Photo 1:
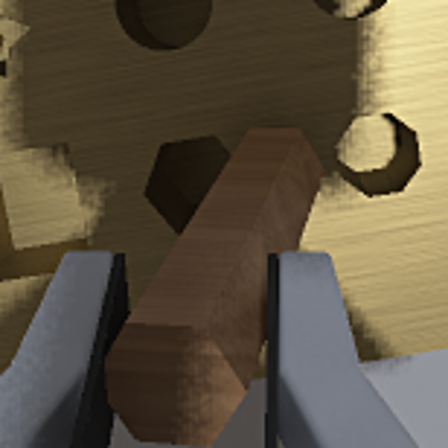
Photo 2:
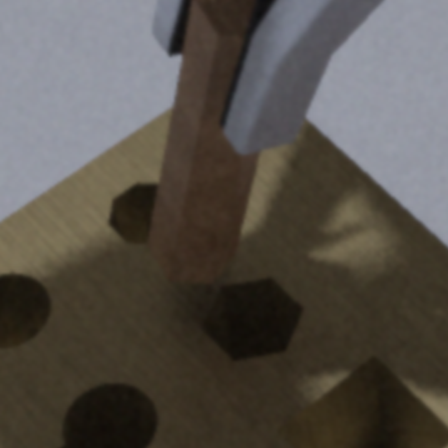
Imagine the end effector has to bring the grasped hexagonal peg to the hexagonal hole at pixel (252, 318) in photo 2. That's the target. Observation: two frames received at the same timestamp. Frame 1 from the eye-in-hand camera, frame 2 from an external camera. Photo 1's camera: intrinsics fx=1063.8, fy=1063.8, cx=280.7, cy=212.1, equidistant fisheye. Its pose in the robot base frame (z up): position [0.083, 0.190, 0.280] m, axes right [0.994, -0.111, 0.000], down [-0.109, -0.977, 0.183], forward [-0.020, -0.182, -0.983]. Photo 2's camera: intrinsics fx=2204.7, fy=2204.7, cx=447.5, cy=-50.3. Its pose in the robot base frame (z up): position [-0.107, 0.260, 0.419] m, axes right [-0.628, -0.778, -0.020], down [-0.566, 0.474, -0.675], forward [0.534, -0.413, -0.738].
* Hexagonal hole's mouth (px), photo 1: (196, 185)
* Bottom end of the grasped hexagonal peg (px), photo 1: (275, 169)
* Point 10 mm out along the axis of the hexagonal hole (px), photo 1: (190, 196)
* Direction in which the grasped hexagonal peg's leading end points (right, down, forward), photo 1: [0.15, -0.34, 0.93]
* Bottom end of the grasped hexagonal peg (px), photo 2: (192, 248)
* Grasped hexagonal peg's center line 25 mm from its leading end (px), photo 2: (210, 160)
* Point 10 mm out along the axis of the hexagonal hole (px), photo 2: (247, 283)
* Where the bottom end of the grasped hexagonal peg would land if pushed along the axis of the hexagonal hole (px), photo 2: (196, 275)
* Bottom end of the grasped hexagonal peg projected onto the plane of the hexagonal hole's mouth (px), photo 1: (276, 161)

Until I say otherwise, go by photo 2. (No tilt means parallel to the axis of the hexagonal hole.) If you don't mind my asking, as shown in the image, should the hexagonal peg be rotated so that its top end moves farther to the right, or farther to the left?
Its top end should move 12° farther to the left.

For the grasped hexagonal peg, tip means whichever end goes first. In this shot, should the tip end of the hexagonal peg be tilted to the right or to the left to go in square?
It should be tilted to the right.

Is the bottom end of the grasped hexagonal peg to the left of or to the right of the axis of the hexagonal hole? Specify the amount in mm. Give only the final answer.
Left, 8 mm

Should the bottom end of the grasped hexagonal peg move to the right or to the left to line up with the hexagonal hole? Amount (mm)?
Right, 8 mm

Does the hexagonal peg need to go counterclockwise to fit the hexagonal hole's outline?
Yes

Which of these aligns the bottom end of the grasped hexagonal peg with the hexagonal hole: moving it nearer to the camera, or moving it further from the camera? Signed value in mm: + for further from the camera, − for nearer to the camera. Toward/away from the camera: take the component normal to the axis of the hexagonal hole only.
-10

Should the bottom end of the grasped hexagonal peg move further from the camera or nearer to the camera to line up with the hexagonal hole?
Nearer

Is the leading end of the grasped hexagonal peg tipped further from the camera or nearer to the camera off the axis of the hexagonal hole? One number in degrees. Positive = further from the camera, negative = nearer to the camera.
5

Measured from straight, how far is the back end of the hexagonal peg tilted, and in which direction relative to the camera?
5°, toward the camera
